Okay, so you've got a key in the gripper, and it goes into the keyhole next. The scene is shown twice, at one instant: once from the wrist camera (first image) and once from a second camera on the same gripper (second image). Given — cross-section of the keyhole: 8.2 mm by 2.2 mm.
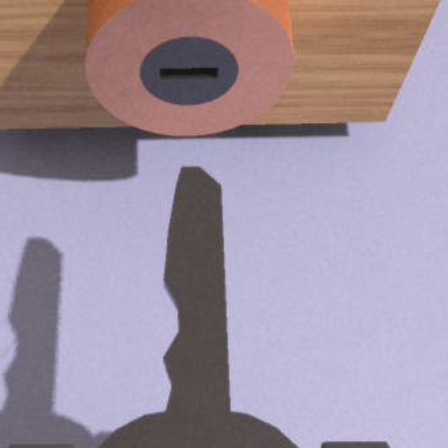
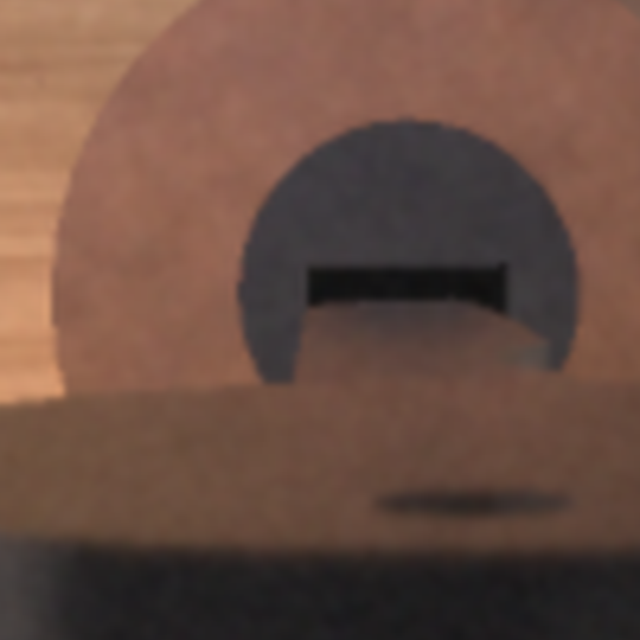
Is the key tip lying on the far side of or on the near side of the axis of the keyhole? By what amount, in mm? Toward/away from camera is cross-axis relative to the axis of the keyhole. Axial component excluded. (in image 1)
0.0 mm

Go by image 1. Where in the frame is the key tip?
(190, 170)

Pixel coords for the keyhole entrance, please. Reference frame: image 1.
(189, 73)

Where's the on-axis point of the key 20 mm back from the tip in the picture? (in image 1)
(193, 310)

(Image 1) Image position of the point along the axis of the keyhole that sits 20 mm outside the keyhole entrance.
(191, 196)

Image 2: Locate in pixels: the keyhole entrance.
(408, 292)

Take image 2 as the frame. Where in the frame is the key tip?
(419, 327)

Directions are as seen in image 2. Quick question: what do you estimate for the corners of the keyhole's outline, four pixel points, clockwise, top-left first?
(307, 265), (509, 263), (510, 319), (308, 321)

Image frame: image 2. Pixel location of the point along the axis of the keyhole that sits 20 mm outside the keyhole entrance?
(418, 337)

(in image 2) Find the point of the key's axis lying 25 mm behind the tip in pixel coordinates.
(436, 406)

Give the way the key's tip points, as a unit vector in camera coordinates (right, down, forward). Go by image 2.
[0.02, 0.13, 0.99]

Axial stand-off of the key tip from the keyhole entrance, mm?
16.0 mm

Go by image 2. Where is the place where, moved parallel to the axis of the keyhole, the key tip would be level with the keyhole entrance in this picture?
(411, 292)

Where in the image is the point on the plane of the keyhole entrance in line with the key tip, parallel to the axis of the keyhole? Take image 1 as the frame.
(188, 73)

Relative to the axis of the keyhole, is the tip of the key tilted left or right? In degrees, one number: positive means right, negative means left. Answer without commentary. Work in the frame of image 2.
0
